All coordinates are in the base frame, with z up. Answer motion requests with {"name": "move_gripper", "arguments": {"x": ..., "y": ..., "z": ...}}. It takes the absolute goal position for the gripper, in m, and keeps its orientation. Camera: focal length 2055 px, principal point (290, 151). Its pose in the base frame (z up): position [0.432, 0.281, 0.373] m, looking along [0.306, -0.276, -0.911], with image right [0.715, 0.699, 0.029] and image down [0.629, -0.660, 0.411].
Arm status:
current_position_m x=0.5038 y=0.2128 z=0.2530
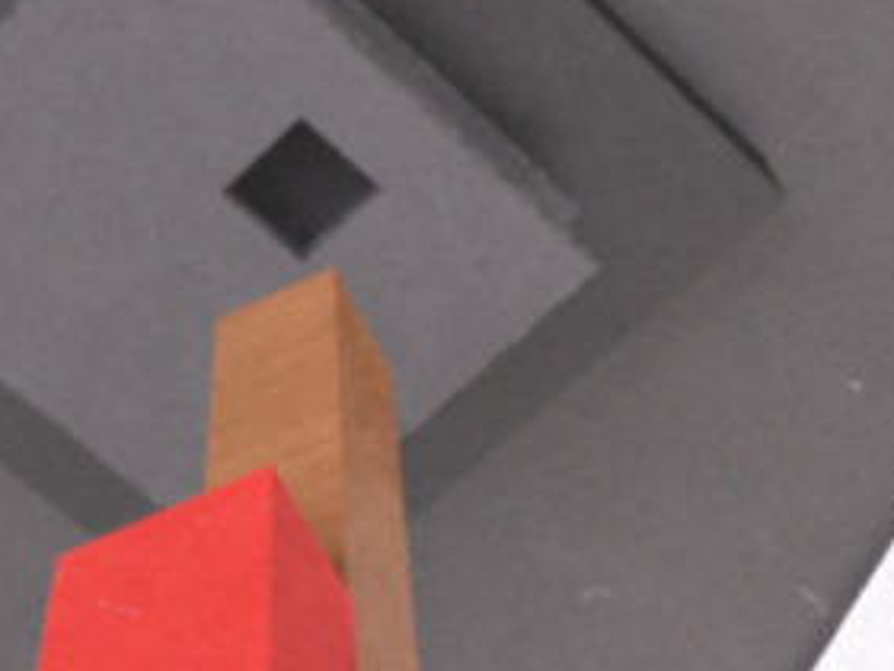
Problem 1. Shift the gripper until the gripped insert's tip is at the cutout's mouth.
{"name": "move_gripper", "arguments": {"x": 0.5037, "y": 0.2141, "z": 0.2202}}

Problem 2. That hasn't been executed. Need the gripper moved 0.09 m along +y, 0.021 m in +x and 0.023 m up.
{"name": "move_gripper", "arguments": {"x": 0.5248, "y": 0.3028, "z": 0.2760}}
